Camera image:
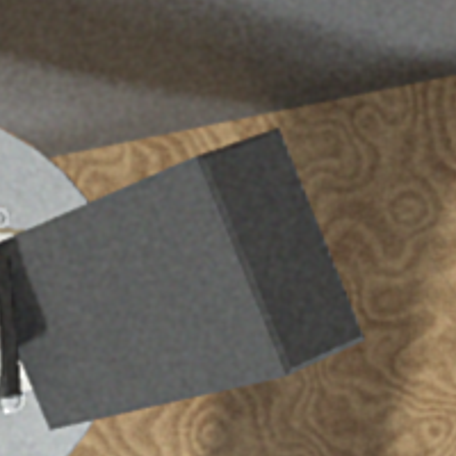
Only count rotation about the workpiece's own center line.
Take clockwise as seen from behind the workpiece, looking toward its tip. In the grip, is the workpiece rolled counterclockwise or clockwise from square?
Clockwise

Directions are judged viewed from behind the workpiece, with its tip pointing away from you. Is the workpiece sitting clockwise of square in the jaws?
Yes

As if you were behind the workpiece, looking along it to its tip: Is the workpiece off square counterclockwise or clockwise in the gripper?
Clockwise
